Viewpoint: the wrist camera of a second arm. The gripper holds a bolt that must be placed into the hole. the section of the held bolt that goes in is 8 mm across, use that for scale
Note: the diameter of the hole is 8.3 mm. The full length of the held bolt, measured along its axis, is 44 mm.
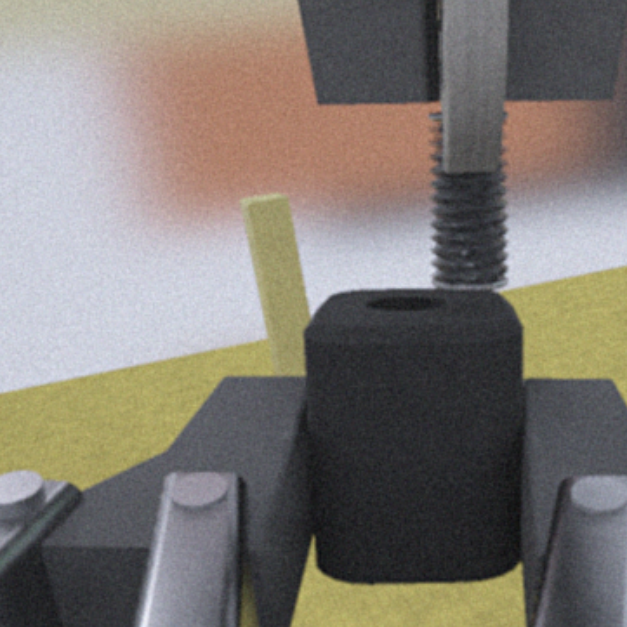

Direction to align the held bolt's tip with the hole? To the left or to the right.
Left
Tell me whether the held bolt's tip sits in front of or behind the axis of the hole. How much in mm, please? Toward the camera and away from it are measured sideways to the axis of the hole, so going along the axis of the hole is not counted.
3 mm in front
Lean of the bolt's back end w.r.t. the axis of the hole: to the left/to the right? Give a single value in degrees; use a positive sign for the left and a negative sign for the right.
0
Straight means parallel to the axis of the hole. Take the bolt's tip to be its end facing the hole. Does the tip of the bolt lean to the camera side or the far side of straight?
It leans to the far side, by 2°.
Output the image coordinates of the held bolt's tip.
(470, 284)
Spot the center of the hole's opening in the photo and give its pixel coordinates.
(405, 303)
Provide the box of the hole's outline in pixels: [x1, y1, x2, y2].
[365, 296, 445, 311]
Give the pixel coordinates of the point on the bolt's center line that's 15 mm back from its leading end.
(468, 129)
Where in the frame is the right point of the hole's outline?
(445, 303)
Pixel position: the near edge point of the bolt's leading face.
(471, 292)
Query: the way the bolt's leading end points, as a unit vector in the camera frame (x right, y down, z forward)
[0.02, 0.95, 0.30]
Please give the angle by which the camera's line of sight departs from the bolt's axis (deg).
79
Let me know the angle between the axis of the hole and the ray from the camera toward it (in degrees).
80
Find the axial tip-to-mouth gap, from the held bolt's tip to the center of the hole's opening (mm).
2
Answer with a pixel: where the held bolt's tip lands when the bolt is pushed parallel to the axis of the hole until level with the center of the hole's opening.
(470, 308)
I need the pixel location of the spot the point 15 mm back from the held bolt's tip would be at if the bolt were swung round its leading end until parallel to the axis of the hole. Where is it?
(469, 129)
